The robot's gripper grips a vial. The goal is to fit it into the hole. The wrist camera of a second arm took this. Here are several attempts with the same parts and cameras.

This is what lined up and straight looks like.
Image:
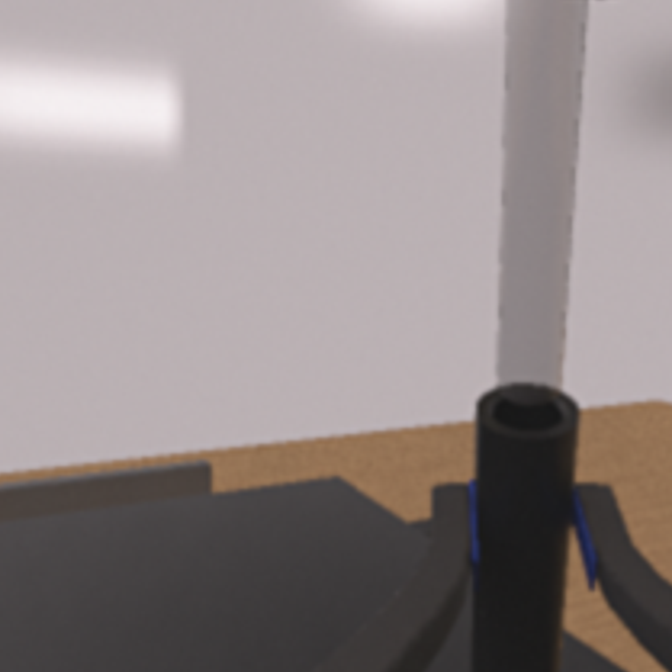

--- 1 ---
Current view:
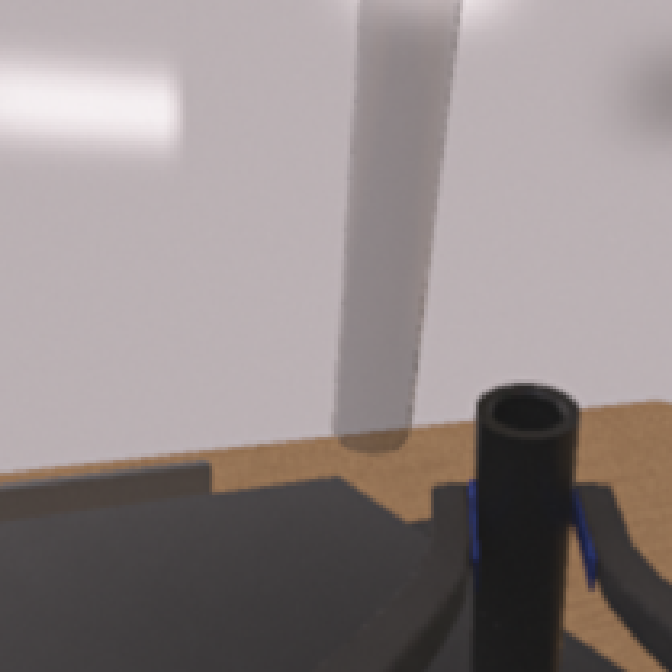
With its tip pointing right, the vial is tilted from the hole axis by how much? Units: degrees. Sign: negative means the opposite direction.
-7
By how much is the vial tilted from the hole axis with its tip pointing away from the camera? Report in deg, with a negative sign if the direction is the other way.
3
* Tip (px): [371, 432]

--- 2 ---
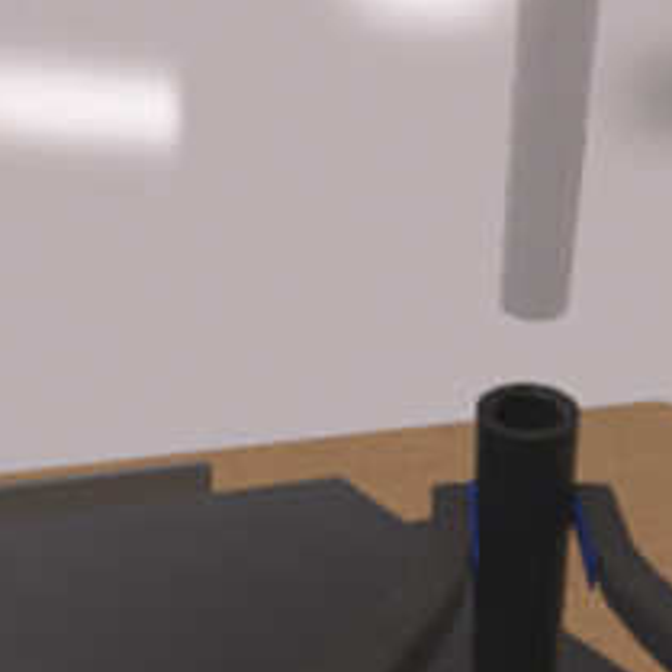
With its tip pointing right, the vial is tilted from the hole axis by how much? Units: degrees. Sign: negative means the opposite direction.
-2
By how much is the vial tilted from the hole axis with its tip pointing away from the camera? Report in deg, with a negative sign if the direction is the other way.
-1
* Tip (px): [533, 308]

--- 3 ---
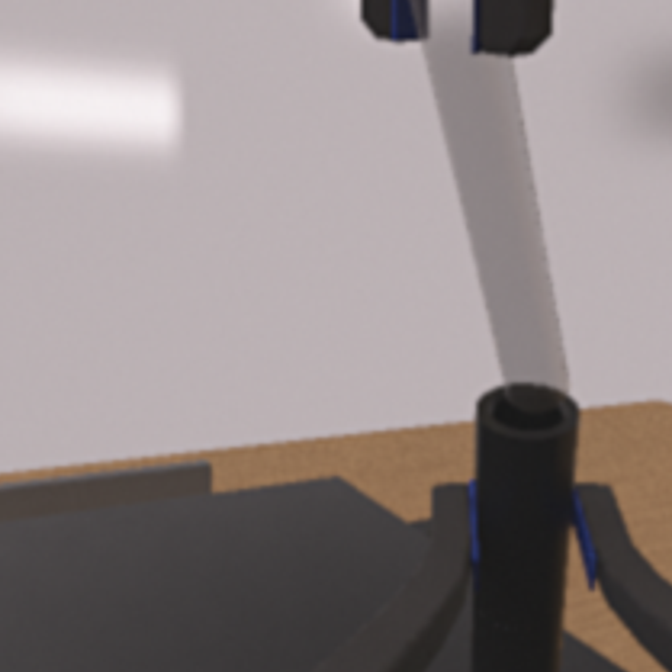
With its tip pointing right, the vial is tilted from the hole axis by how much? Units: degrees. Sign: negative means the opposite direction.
11
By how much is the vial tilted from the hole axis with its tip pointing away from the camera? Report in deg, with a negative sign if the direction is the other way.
14
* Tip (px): [538, 392]

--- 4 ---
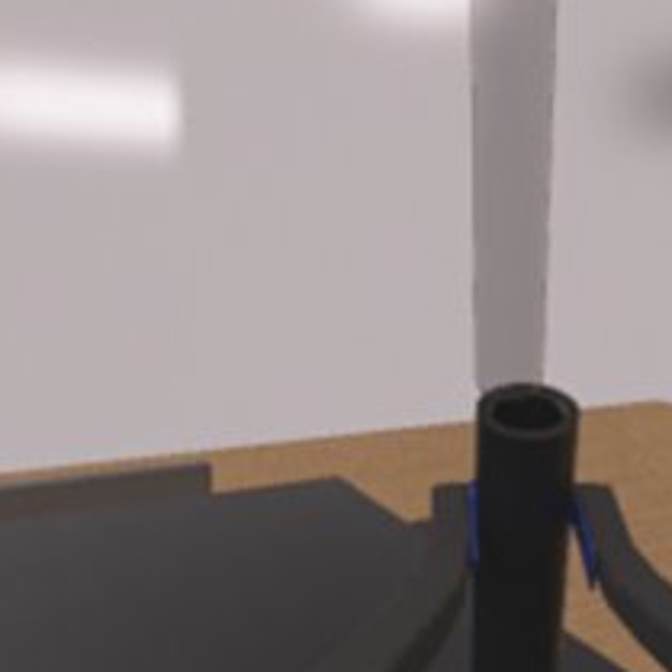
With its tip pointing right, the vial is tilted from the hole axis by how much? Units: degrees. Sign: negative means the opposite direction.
1
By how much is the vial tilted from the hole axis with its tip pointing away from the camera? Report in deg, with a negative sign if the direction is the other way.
2
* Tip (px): [508, 383]

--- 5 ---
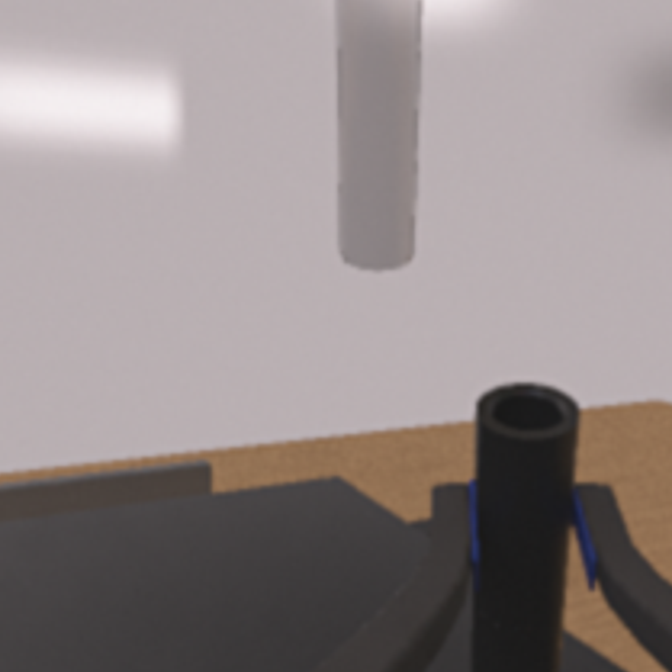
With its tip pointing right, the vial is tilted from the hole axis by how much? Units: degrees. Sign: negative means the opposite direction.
-3
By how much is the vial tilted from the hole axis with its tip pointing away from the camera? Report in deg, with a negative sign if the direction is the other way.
1
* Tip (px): [377, 257]

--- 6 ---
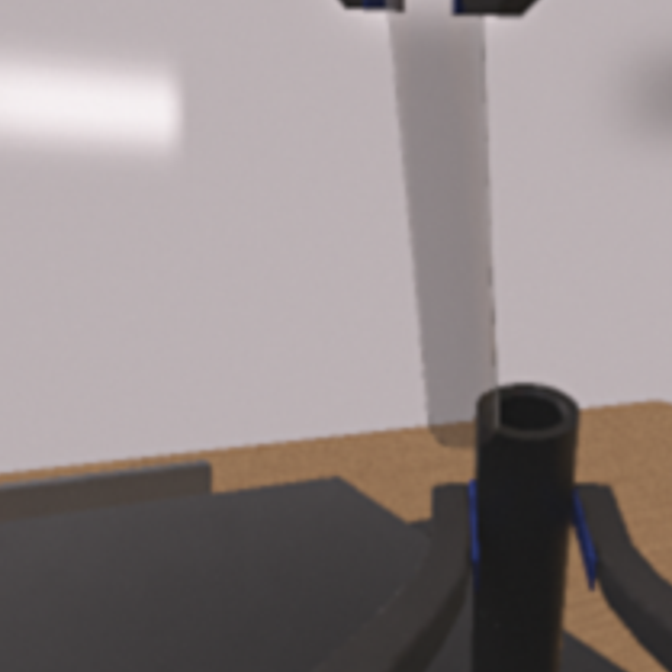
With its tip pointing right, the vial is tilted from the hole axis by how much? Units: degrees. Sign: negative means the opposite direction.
3
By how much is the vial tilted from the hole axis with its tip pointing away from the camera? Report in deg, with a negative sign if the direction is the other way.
7
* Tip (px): [463, 427]

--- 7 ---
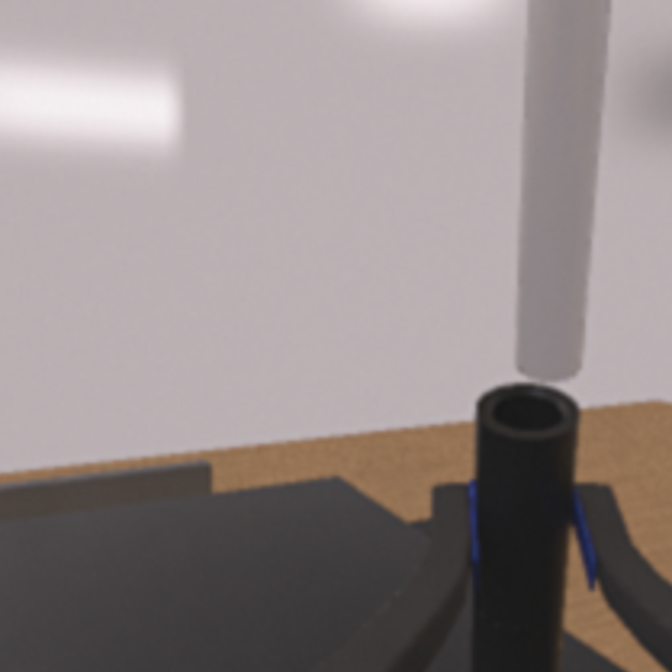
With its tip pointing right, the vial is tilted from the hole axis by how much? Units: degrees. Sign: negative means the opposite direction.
0
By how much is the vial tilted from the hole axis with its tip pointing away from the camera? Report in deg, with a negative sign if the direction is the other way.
0
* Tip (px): [547, 367]
